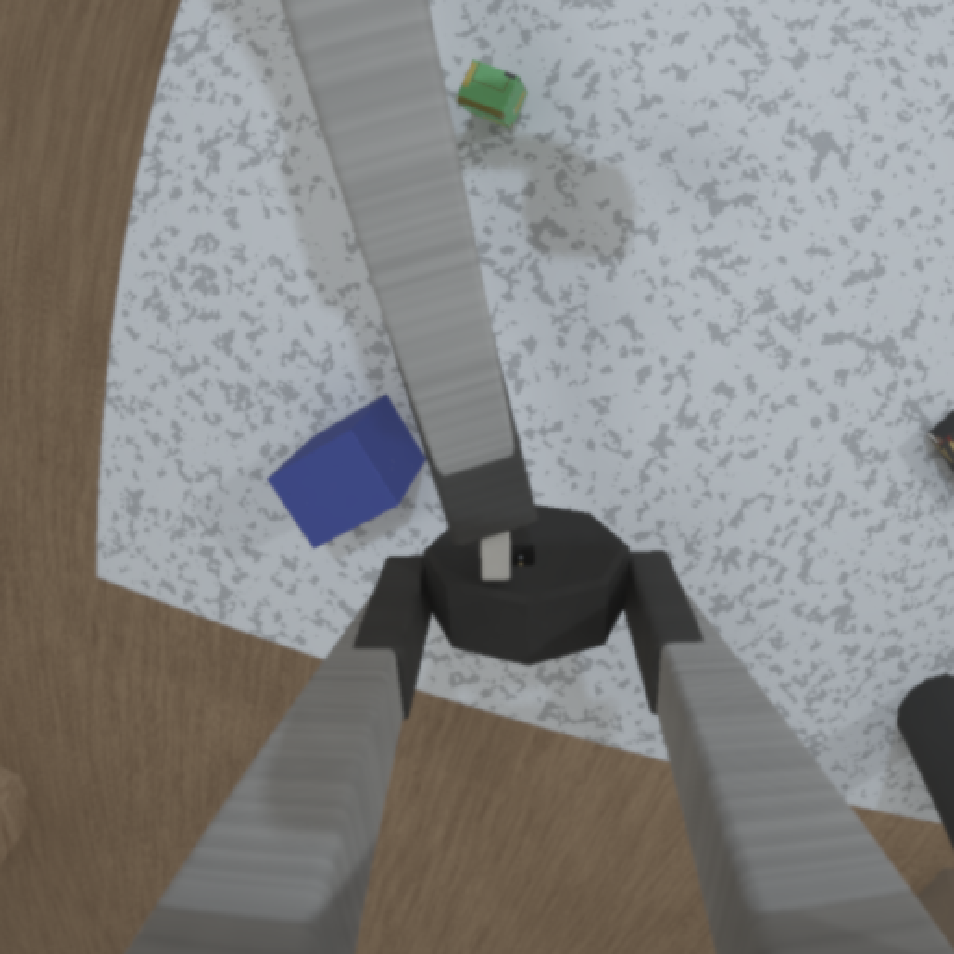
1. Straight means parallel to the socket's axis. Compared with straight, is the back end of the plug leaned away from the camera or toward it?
Away from the camera
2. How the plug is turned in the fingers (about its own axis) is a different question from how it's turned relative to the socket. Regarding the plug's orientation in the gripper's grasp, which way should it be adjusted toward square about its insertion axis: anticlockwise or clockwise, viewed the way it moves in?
Anticlockwise
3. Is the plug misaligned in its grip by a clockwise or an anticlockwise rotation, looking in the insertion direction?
Clockwise
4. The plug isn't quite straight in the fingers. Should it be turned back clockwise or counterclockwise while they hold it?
It should be turned back counterclockwise, 12.1 degrees.
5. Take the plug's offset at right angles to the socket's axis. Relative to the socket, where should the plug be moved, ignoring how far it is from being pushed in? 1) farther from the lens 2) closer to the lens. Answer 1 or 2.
1
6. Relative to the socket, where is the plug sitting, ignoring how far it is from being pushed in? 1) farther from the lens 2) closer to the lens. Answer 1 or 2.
2
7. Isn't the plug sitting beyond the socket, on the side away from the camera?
No
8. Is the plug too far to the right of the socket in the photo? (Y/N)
N
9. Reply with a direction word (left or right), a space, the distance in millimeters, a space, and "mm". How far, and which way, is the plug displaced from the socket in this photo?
left 5.1 mm
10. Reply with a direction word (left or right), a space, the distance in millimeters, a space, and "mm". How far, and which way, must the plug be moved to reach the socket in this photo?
right 5.1 mm
